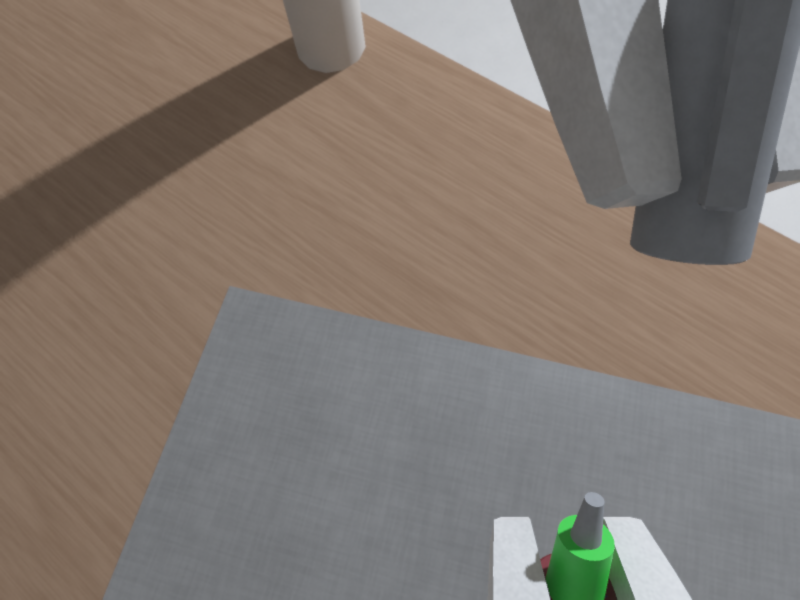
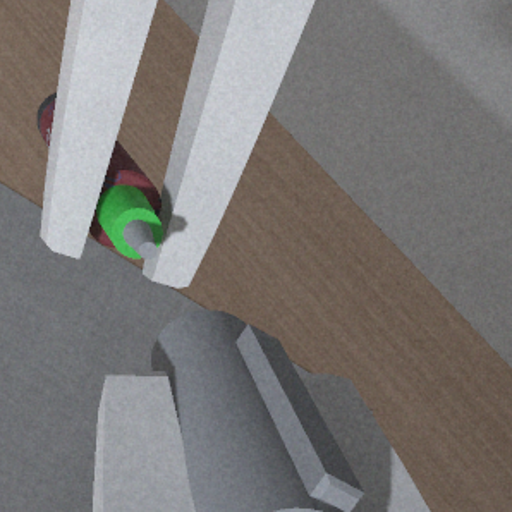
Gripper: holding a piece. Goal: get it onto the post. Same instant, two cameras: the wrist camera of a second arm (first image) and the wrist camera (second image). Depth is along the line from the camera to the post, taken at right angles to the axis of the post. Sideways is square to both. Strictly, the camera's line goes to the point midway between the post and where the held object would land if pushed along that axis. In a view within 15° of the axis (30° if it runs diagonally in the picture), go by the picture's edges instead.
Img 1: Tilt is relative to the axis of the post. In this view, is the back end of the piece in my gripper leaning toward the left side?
Yes

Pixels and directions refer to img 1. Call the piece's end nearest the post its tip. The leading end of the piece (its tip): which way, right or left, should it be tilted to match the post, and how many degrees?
Left, 3°

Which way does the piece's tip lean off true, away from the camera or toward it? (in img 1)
Toward

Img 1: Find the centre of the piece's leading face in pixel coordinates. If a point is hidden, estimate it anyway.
(687, 251)

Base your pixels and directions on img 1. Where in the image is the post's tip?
(594, 499)

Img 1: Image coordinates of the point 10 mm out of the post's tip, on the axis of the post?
(605, 449)

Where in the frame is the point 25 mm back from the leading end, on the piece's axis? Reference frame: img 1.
(732, 12)

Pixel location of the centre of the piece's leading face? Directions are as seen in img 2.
(205, 358)

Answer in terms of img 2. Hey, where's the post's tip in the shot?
(148, 250)

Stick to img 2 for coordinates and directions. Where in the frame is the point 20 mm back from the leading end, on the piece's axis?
(256, 483)

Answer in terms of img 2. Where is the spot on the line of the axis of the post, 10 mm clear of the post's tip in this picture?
(163, 274)

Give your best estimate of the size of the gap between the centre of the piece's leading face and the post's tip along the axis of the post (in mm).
42 mm

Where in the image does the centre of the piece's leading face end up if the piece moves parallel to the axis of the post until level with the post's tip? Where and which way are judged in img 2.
(130, 235)

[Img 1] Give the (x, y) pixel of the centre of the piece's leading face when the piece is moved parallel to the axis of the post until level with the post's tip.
(620, 507)
